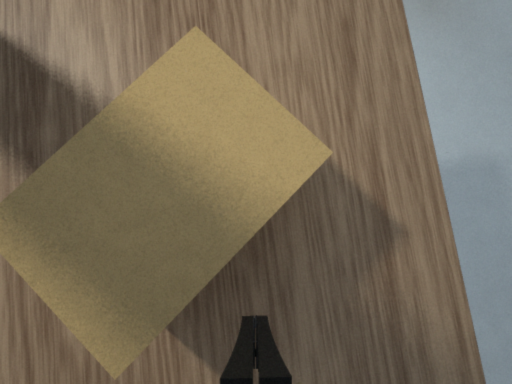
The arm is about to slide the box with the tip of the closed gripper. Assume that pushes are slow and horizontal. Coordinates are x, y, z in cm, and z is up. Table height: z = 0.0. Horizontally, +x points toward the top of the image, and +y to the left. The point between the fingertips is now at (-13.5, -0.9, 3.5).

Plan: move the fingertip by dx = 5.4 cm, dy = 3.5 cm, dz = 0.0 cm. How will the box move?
It slides along with almost no turn.

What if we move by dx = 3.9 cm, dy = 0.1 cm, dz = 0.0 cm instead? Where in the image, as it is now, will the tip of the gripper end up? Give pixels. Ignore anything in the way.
(254, 261)
